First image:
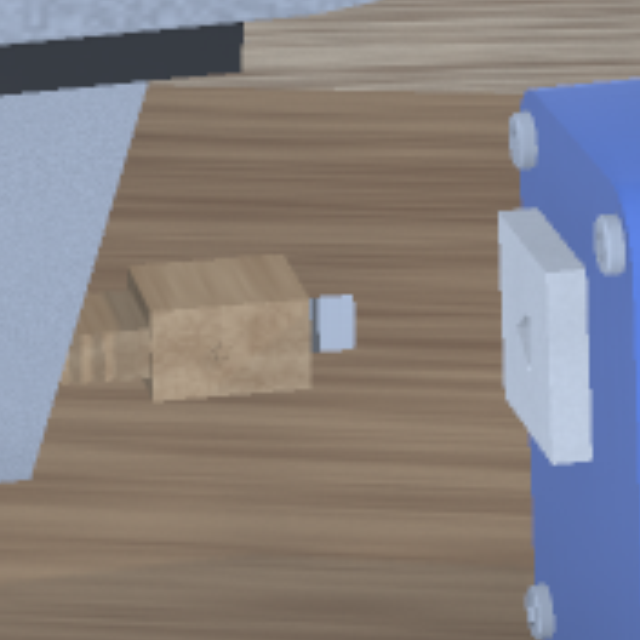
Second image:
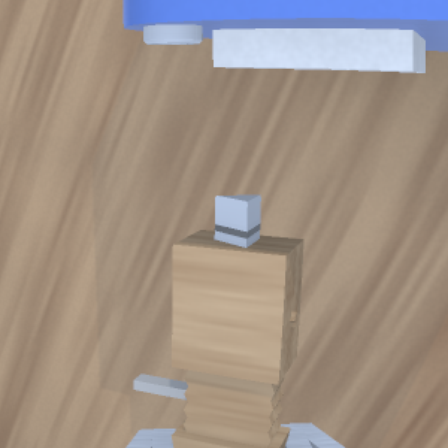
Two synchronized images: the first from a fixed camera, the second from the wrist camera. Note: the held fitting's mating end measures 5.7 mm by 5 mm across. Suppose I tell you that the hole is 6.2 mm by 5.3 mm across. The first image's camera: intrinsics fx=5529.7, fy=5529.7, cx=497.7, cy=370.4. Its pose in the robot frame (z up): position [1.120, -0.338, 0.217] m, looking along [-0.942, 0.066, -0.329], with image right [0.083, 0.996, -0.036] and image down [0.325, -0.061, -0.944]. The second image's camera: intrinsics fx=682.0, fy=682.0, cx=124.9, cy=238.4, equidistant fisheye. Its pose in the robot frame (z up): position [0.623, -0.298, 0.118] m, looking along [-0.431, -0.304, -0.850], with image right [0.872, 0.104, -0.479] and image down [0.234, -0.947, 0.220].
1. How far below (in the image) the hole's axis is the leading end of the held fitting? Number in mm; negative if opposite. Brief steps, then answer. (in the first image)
Tip at (350, 316), hole at (524, 336)
Gap along the axis ≈ 15.4 mm
Pushed straight in, it lands at (501, 300)
Its miss has a component of 39.2 px toward the top of the picture
Scale that way ≈ 10.09 px/mm
Offset = 39.2 / 10.09 = 3.9 mm
Final answer: -3.9
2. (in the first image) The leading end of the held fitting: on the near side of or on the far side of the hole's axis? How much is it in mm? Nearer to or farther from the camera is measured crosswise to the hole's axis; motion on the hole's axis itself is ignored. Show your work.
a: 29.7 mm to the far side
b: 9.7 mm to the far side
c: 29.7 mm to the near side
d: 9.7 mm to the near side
The first image: tip at (350, 316), hole at (524, 336)
The second image: tip at (241, 197), hole at (329, 69)
Let g be the gap along the axis, d the offset away from the first image's camera, and s the offset downward in the first image
s ≈ -3.9 mm
In the first image it looks 17.0 mm out along the axis: 0.98 g + 0.21 d = 17.0
In the second image it looks -10.3 mm across the axis (right is positive): -0.86 d + 0.51 s = -10.3
Solving: g = 15.3 mm, d = 9.7 mm
Final answer: b
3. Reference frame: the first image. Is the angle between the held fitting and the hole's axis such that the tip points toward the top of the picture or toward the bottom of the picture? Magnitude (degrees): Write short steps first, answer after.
Tip at (350, 316)
20 mm back along its center line: (152, 332)
If it were straight, that would be at (152, 337)
The difference has a component of 5.2 px toward the top of the picture
At about 10.13 px/mm, that's 5.2 / 10.13 = 0.5 mm
Its rear end leans asin(0.5 / 20) = 1° that way, so its tip points toward the bottom of the picture
Final answer: Down, 1 degree
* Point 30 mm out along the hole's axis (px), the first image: (224, 369)
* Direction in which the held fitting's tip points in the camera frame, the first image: [0.97, -0.08, 0.21]
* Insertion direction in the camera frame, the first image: [0.97, -0.11, 0.20]
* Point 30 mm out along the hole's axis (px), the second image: (320, 322)
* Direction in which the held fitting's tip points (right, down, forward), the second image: [-0.01, -0.98, -0.22]
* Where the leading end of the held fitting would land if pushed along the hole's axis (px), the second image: (241, 67)
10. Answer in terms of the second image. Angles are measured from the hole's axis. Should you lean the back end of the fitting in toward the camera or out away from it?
away
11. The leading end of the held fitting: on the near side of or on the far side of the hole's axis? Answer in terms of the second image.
Far side
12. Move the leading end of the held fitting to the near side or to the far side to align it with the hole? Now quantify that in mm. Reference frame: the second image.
Near side, 2.2 mm
